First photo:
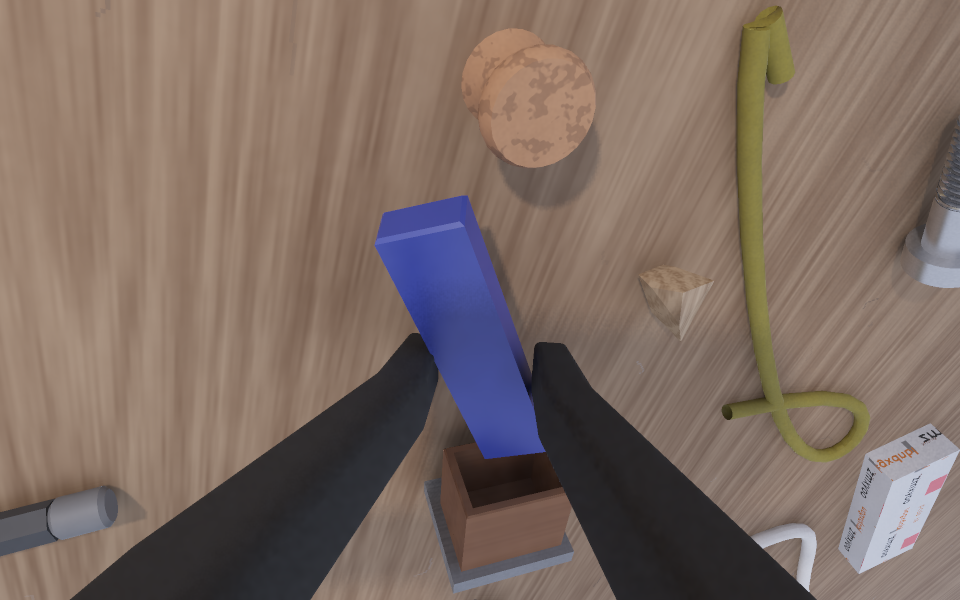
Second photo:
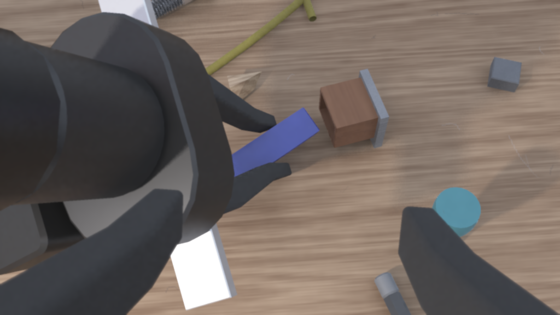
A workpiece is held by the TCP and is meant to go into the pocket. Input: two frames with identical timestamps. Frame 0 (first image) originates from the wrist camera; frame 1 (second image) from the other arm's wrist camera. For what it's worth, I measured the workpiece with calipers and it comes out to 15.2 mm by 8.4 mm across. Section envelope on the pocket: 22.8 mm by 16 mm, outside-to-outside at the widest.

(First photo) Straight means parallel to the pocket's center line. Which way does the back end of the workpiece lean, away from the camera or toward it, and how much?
Toward the camera, 9 degrees.

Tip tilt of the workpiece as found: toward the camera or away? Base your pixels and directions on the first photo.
As found, the tip is tilted 9° away from the camera.

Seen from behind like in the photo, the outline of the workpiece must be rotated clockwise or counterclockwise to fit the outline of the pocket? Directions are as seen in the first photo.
counterclockwise

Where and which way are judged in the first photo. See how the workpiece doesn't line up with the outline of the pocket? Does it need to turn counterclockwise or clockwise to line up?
counterclockwise

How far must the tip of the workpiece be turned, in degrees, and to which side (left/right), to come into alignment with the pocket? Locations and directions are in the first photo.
19 degrees, left

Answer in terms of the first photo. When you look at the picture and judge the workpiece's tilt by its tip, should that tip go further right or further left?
The tip should go further left.

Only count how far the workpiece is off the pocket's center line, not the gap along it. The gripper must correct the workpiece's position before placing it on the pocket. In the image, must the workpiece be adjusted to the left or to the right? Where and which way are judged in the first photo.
To the left

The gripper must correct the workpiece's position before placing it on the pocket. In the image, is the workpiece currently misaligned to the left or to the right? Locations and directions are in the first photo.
To the right

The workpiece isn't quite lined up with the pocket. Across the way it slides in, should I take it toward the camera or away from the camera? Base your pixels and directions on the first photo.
toward

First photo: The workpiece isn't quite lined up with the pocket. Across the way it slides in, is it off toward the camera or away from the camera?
away

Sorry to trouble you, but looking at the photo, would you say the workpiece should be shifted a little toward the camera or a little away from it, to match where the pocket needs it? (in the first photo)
toward
